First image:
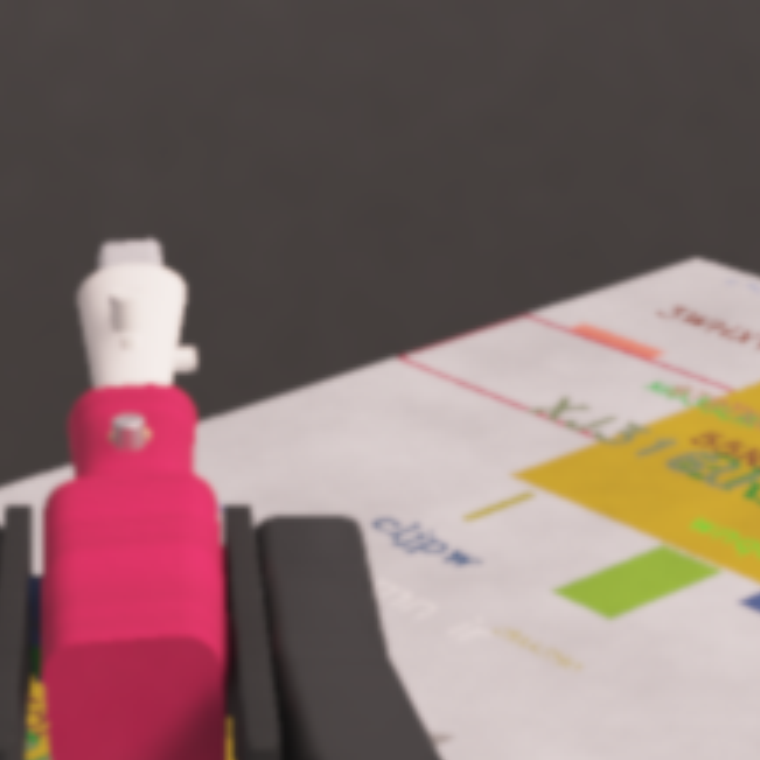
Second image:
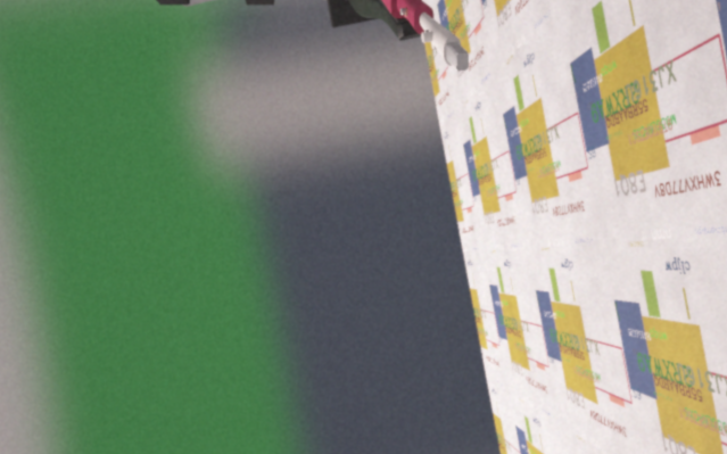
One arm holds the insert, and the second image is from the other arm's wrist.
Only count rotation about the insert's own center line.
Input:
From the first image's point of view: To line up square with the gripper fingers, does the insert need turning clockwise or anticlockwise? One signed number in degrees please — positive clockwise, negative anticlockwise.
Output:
5

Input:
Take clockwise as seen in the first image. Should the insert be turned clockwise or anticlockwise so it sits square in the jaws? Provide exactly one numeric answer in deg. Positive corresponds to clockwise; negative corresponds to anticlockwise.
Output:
5
